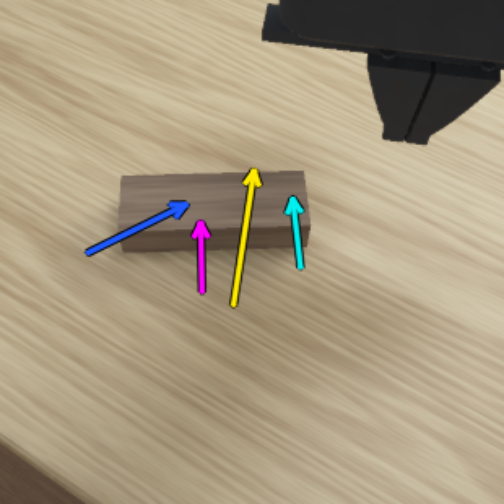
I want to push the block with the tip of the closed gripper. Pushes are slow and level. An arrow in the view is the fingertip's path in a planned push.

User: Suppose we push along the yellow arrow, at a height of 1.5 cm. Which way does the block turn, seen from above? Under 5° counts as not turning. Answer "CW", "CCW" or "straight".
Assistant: CCW
